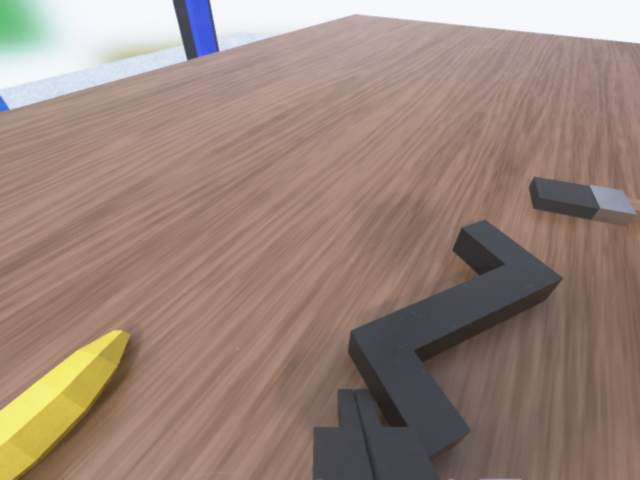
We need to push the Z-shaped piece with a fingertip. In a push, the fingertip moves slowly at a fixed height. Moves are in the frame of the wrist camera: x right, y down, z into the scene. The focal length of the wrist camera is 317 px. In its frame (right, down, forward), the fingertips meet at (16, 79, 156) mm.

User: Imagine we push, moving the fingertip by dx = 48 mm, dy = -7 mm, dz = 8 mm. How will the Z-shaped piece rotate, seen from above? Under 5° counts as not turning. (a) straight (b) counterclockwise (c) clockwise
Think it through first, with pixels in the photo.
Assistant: The push goes from (353, 399) to (444, 377).
In the photo, it goes mostly right.
The center of mass is at (459, 313). Projected to the push's height, it's at (457, 317).
The push's line passes below the center of mass.
Pushing right, below the center of mass, turns it counterclockwise.
Answer: b

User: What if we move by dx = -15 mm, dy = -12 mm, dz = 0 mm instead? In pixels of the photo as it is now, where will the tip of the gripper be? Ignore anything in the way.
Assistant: (323, 376)

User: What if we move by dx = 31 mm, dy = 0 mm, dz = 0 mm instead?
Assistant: (416, 399)

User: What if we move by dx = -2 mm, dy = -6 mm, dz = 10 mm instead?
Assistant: (347, 379)
